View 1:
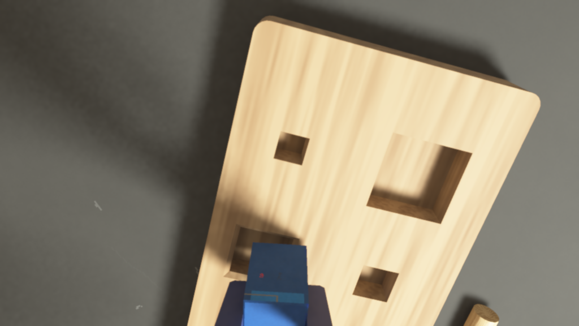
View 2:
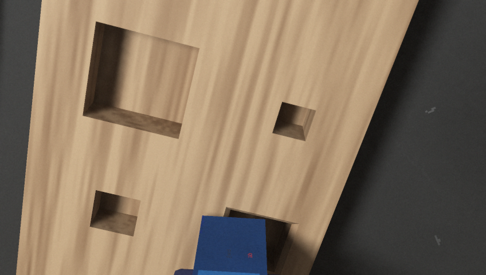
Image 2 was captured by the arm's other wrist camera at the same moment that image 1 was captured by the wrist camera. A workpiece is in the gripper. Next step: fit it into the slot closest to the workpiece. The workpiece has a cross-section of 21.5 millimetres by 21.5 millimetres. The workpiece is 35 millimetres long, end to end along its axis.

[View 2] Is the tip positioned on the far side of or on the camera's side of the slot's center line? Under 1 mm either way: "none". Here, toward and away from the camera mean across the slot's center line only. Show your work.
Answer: View 2: tip at (232,242), slot at (253,245)
View 1: tip at (278,265), slot at (260,258)
Let g be the gap along the axis, d the offset away from view 2's camera, and s the offset to the right in view 2
s ≈ -7.4 mm
In view 2 it looks -0.8 mm out along the axis: 0.6 g + 0.8 d + 0.03 s = -0.8
In view 1 it looks 2.1 mm out along the axis: 0.57 g - 0.82 d + 0.08 s = 2.1
Solving: g = 1.8 mm, d = -2.1 mm
Answer: Camera's side
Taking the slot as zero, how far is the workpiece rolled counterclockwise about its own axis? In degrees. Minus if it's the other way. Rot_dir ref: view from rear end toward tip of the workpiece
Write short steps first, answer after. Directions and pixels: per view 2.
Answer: Across its tip, its midline runs from (202,240) to (261,244)
Matched to the slot, that would run from (203,236) to (260,249)
So it's rolled about 11° counterclockwise
Answer: 11
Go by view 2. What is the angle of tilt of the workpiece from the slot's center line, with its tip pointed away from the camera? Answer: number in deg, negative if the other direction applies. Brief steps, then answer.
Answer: If it were straight, the workpiece would be seen about 37° from end-on
It's seen about 36° from end-on
Its rear end leans 37 - 36 = 1° towards the camera, so its tip points away from the camera
Answer: 1
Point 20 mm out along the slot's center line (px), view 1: (256,289)
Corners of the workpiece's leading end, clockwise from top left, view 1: (254,242), (305,245), (301,286), (252,284)
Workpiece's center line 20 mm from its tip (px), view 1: (276,298)
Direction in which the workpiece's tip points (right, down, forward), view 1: [0.02, -0.40, 0.92]
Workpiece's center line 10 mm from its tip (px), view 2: (231,260)
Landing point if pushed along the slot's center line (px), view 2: (232,239)
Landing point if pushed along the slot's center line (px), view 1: (278,262)
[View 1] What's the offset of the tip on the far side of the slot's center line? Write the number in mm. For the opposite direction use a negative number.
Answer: 1.6
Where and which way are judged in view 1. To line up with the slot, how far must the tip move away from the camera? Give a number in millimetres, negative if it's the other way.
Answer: -1.6
